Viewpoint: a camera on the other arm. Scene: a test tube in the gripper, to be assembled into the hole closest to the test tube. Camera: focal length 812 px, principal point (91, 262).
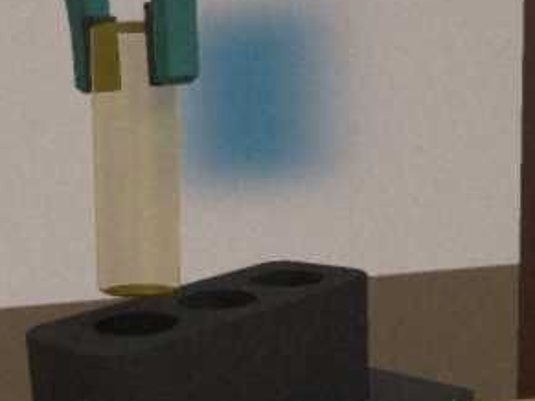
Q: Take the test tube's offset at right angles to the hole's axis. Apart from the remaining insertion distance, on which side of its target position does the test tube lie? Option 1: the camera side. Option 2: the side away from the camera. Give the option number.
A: 2

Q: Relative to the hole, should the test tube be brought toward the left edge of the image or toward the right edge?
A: It should be brought toward the left edge.

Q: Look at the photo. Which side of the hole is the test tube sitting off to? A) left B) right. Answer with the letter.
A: B

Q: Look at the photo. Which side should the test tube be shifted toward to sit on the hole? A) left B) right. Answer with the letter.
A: A

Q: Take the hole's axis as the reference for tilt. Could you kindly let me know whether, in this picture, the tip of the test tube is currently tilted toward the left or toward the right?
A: The tip is tilted toward the left.

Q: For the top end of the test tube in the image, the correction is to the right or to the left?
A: left

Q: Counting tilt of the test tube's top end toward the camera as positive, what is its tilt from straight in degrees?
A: -3°
